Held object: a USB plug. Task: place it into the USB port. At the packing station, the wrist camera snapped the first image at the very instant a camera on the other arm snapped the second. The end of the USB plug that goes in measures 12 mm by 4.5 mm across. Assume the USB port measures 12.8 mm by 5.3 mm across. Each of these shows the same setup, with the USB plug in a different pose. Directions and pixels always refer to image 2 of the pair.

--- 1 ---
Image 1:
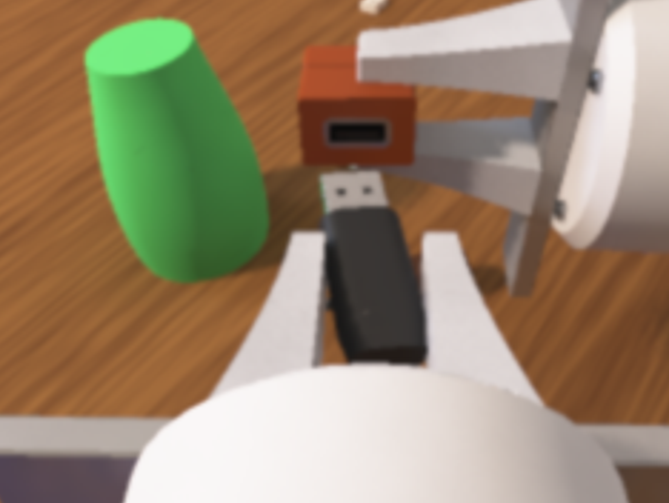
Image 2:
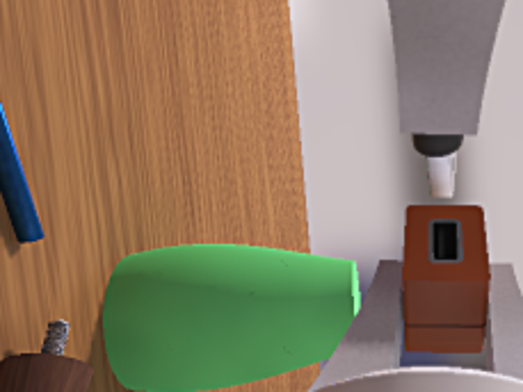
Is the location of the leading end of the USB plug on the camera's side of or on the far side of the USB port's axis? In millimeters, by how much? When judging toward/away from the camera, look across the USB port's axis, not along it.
Far side, 1.4 mm
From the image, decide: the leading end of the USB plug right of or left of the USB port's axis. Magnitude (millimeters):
Left, 0.7 mm
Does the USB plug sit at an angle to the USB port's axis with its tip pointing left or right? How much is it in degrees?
Right, 5°
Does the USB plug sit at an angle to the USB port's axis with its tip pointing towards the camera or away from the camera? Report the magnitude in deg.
Away, 10°

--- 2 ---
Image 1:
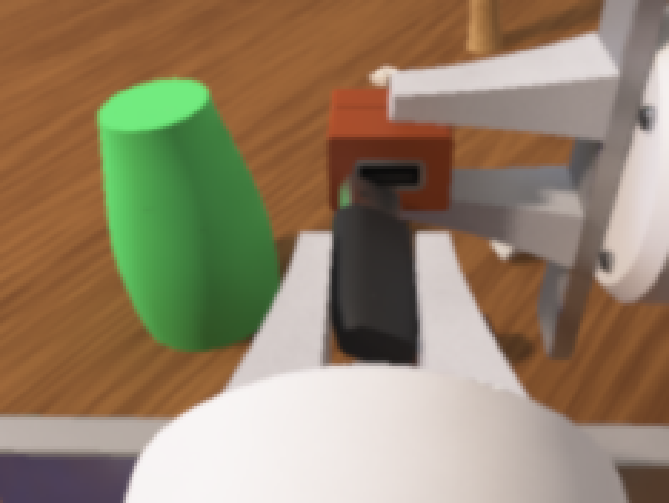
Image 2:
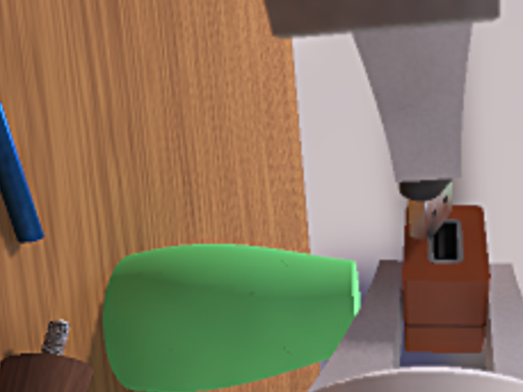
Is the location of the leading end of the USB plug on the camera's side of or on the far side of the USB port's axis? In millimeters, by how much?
Far side, 4.0 mm
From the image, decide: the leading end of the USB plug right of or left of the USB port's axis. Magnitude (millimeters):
Left, 3.0 mm
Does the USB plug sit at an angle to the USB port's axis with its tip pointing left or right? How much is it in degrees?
Right, 3°
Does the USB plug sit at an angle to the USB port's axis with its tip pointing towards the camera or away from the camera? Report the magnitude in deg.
Away, 2°

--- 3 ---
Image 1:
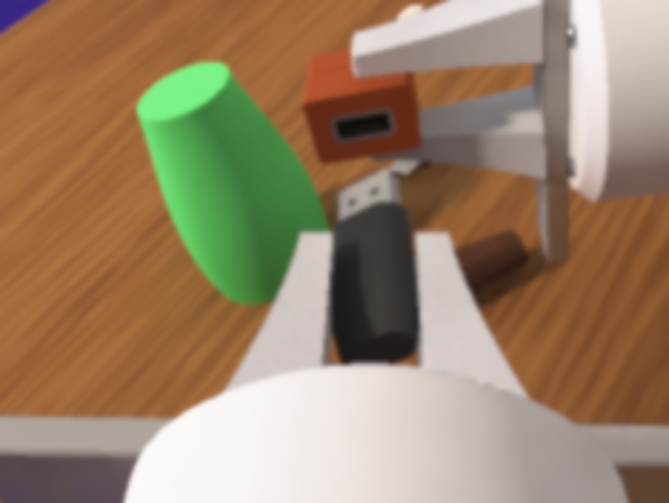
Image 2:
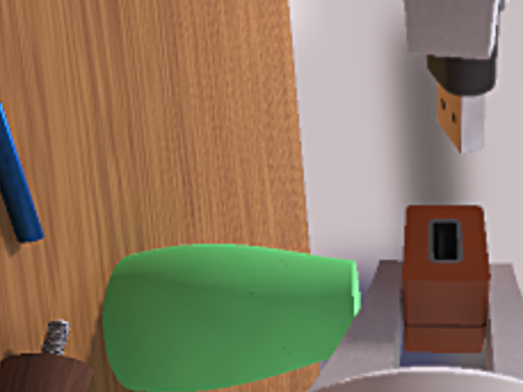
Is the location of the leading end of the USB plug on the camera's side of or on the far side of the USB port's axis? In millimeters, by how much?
Camera's side, 1.8 mm
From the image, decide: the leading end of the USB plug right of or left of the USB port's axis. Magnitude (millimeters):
Right, 2.2 mm
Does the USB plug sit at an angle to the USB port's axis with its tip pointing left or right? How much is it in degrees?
Right, 2°
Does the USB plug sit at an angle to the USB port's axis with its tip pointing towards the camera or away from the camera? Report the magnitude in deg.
Away, 2°

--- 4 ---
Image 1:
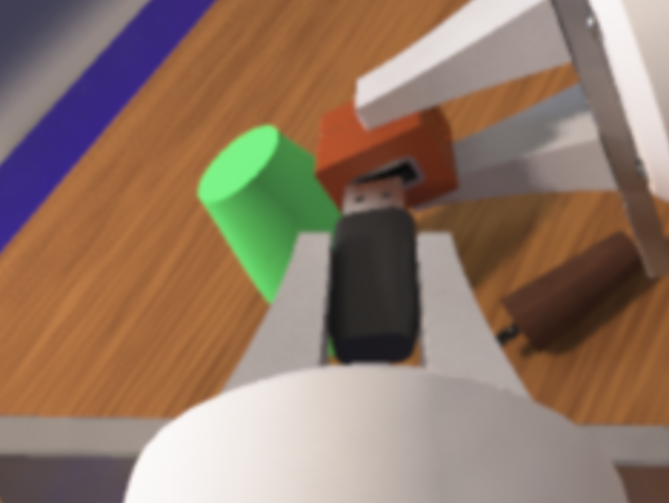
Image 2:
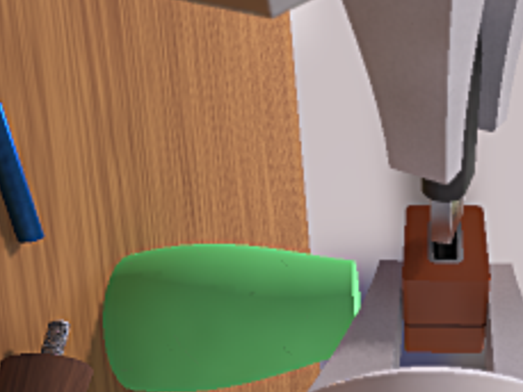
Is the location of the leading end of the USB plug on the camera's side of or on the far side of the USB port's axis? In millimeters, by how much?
Far side, 2.5 mm
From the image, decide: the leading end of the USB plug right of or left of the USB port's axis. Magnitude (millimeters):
Right, 0.3 mm
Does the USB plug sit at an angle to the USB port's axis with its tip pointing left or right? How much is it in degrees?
0°
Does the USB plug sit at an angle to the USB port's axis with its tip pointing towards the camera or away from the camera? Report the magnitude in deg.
0°

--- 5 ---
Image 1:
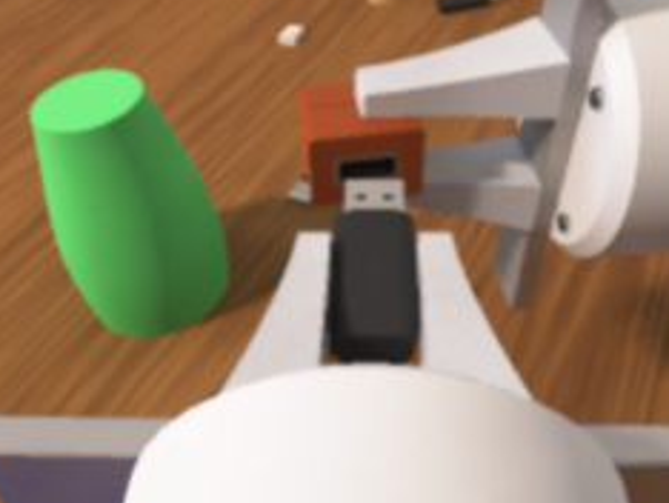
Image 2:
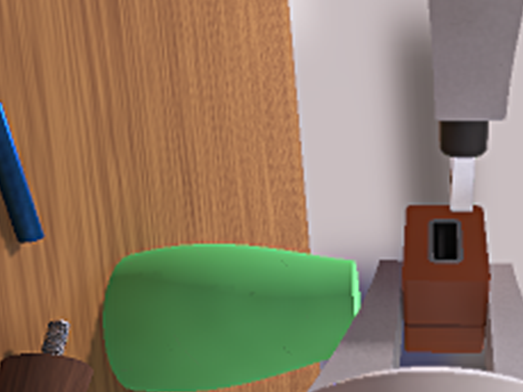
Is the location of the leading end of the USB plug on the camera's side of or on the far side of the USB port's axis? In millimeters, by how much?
Far side, 0.5 mm
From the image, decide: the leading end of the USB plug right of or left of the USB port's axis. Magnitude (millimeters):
Right, 2.9 mm
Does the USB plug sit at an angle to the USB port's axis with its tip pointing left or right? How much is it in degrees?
0°
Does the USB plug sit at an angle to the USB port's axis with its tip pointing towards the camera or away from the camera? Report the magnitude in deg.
Towards, 10°

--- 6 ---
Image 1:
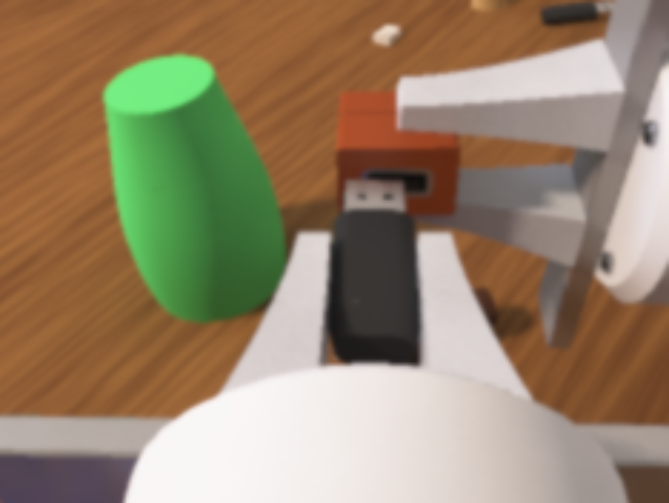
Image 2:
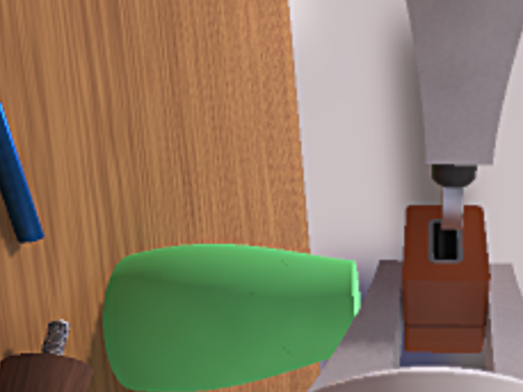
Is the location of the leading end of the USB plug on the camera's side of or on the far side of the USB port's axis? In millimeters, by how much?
Far side, 4.9 mm
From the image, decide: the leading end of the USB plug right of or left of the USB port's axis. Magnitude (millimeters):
Right, 1.3 mm
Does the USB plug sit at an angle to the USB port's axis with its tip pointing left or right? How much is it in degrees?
0°
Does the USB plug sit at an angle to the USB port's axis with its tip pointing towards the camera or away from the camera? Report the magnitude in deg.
0°
